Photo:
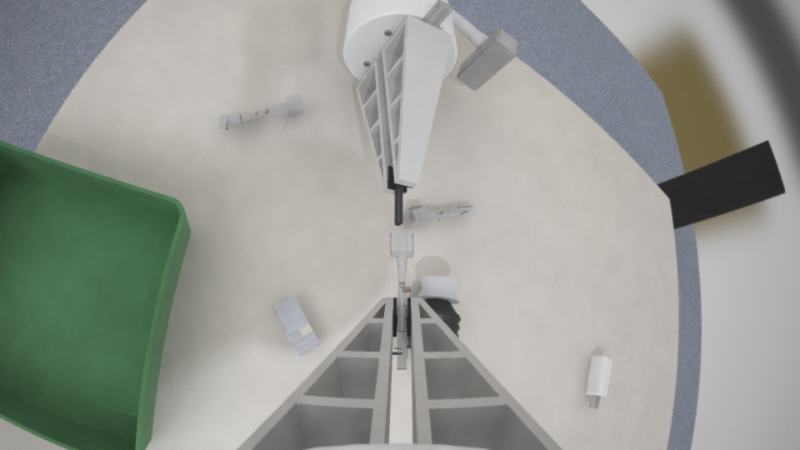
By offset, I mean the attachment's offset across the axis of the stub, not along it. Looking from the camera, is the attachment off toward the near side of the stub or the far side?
Near side
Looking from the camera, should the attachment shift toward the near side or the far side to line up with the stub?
Far side
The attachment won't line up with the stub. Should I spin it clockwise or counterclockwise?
Spin it 30° clockwise.
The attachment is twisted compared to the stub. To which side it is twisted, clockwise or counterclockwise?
Counterclockwise
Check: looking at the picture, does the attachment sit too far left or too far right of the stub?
Too far right
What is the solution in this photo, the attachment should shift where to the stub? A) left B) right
A
